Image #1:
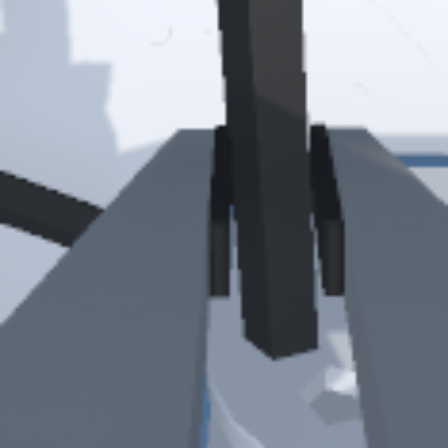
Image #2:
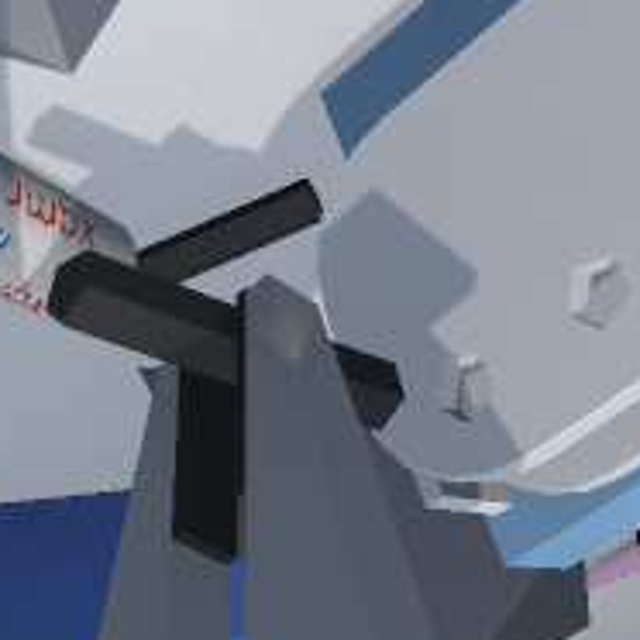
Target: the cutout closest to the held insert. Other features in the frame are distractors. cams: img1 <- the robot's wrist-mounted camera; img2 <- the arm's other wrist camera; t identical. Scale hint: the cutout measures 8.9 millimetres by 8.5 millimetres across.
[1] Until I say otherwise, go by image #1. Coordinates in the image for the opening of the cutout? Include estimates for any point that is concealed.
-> (339, 395)

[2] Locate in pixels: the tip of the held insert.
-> (284, 338)

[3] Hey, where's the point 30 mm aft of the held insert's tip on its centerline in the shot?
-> (269, 99)

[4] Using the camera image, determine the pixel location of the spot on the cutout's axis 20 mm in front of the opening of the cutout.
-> (348, 268)

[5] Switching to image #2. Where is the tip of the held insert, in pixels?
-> (382, 397)

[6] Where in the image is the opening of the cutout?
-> (463, 387)

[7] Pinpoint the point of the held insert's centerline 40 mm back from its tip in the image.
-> (104, 300)

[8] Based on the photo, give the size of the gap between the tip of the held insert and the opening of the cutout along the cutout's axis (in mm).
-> 8 mm

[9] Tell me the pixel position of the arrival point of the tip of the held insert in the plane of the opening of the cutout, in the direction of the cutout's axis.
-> (422, 406)

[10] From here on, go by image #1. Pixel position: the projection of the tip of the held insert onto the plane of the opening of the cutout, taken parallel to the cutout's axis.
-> (283, 386)

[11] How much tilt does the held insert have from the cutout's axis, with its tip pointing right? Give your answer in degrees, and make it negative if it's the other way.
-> 4

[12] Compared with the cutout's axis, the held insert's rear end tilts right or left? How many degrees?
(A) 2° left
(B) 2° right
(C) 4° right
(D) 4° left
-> D

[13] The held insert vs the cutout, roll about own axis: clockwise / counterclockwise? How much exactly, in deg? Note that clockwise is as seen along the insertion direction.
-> Counterclockwise, 2°

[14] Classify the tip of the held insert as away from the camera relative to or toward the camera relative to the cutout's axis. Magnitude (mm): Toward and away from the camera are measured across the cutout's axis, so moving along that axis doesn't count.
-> Away, 1 mm

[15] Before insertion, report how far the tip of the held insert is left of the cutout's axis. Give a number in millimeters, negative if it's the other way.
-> 6

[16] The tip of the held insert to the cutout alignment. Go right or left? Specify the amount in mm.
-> Right, 6 mm

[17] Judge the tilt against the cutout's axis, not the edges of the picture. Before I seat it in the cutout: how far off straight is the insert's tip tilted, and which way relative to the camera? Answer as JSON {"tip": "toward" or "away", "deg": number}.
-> {"tip": "toward", "deg": 9}

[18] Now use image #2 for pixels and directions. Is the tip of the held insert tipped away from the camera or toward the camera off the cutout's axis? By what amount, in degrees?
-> Toward, 9°

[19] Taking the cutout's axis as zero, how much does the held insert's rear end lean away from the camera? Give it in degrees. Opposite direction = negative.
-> 9
